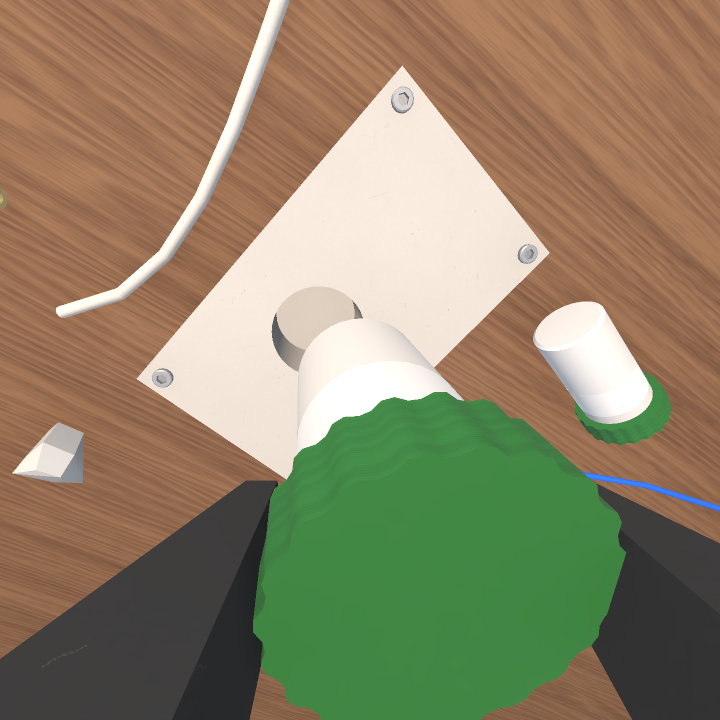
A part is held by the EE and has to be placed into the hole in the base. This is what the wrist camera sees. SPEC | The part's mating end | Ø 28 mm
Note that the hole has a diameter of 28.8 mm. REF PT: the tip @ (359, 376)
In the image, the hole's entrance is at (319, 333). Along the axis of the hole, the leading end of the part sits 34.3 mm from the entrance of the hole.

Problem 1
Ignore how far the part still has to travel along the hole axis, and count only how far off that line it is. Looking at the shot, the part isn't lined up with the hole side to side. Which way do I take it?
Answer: Left
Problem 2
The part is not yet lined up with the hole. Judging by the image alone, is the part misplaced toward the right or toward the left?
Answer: Toward the right
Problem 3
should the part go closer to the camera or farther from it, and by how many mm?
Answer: closer to the camera, 2.9 mm
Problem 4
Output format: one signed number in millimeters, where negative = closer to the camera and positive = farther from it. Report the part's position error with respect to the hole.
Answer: 2.9
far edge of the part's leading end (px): (371, 423)
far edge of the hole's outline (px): (331, 374)
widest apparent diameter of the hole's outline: 93 px
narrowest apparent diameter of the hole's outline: 89 px
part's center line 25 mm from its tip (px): (380, 432)
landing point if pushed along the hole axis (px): (343, 335)
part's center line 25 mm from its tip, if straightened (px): (380, 432)
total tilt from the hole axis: 0 deg
